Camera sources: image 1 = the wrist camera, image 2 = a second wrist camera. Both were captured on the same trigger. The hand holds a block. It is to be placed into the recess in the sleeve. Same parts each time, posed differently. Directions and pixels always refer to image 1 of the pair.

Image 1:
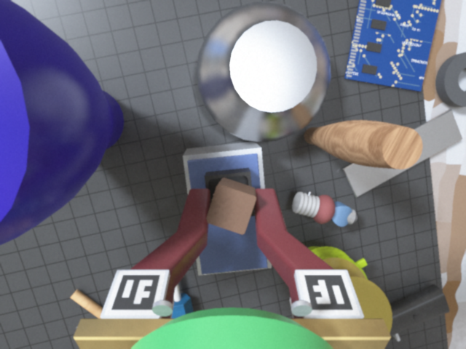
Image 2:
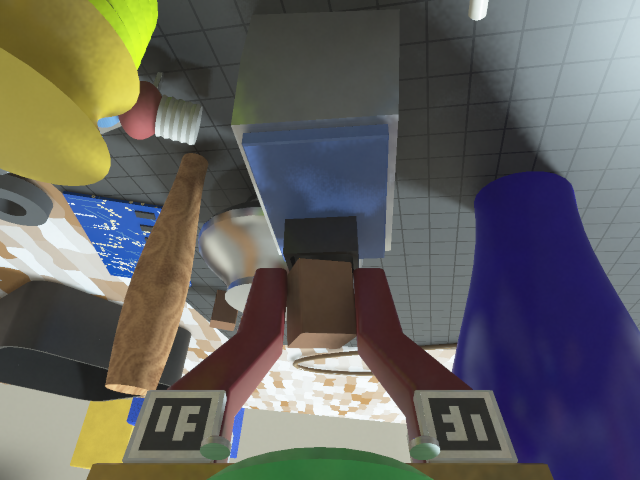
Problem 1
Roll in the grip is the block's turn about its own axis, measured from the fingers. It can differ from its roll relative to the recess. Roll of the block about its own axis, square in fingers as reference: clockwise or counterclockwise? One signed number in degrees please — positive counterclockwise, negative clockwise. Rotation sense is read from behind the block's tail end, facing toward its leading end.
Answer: -18

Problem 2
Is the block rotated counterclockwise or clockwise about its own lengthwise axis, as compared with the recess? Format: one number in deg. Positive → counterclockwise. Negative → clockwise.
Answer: -24

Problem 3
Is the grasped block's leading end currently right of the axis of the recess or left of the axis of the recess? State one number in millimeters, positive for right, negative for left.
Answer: 1.9

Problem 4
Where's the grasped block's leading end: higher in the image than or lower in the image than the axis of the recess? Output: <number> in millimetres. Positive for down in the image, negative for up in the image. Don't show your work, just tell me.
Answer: 1.0

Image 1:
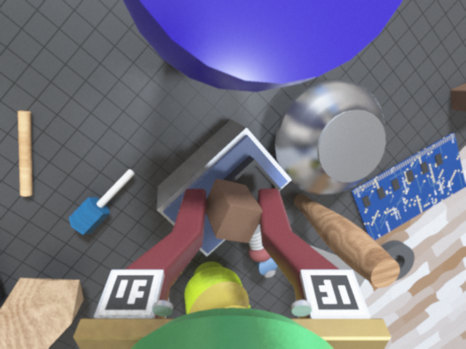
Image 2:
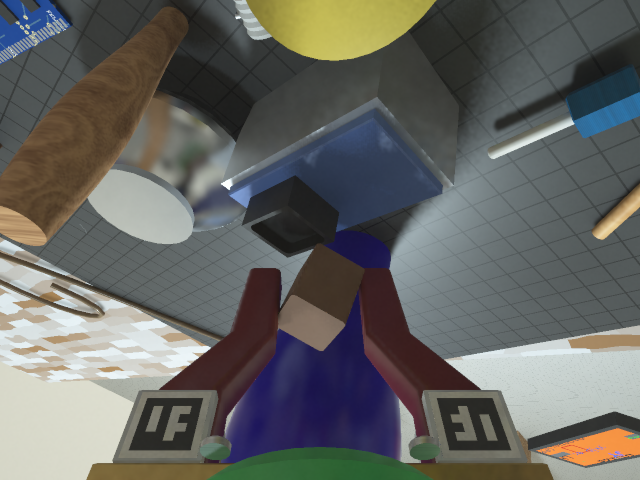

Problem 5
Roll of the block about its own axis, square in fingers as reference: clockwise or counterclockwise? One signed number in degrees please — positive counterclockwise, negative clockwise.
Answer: -24

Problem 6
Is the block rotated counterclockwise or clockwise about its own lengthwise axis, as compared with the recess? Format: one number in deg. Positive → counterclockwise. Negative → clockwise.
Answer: 28

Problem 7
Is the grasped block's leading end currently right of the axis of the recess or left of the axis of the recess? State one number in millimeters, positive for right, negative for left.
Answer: -16.3

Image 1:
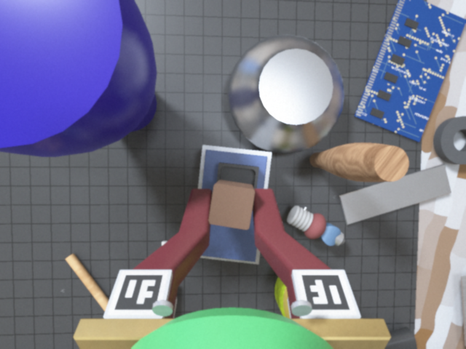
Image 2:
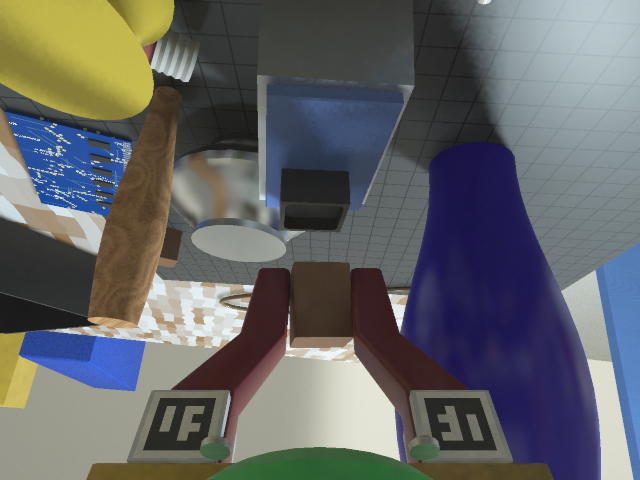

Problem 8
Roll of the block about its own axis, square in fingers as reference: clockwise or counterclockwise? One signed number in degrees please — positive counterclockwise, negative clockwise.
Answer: -9

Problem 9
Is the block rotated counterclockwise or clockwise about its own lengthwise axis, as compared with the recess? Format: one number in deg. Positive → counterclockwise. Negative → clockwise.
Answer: -2

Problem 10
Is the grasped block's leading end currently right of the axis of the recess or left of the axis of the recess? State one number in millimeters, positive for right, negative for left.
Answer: -1.7

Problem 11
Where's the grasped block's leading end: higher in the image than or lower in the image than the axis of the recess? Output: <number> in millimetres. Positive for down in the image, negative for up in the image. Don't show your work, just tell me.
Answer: 5.1

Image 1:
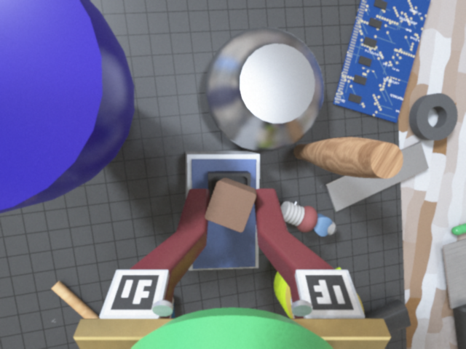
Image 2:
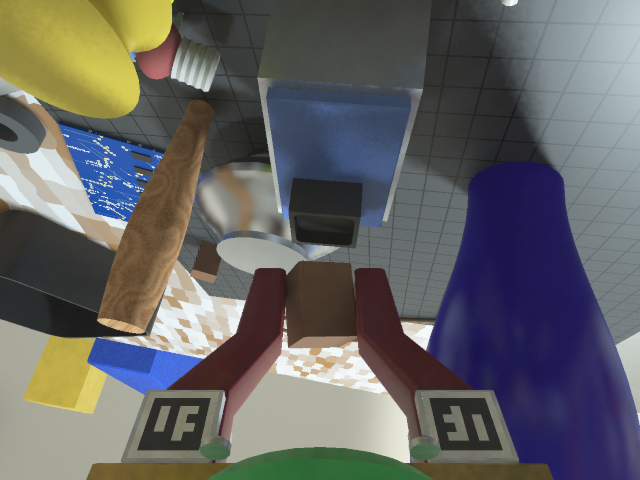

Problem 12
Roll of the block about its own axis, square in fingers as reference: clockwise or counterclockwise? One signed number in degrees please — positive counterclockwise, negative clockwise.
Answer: -20

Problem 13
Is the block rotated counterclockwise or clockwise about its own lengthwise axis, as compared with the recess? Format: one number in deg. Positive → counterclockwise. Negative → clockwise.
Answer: -20

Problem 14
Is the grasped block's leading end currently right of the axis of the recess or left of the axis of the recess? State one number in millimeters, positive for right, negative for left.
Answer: 1.0

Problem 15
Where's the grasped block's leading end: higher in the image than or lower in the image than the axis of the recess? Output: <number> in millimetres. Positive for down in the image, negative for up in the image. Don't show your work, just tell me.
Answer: 0.0

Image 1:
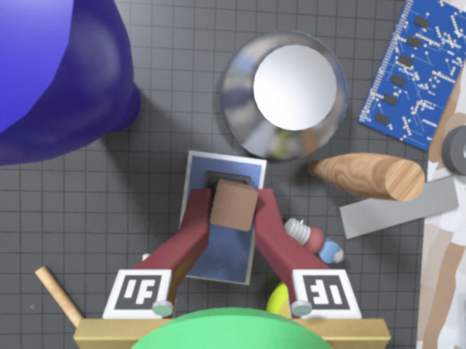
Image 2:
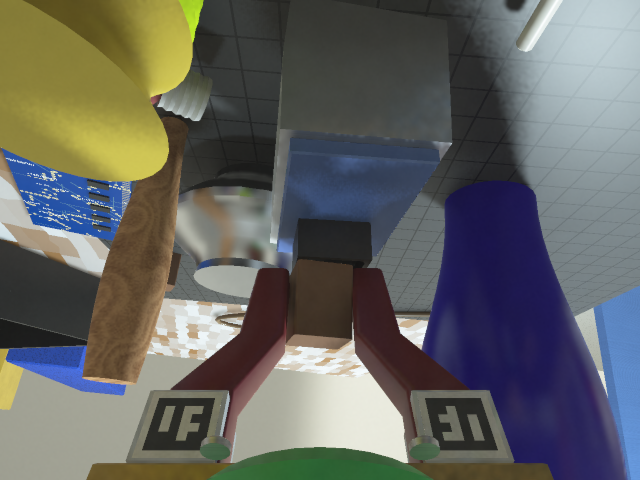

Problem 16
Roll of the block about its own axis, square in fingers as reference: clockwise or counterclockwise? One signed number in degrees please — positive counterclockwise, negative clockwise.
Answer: -13

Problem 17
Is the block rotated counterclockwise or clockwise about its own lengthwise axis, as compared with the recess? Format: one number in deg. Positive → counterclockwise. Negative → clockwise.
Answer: -5

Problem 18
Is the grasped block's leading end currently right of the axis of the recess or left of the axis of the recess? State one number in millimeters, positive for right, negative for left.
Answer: 3.0

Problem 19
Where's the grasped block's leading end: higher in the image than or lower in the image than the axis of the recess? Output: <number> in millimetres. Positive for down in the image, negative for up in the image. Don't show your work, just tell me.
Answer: 0.9
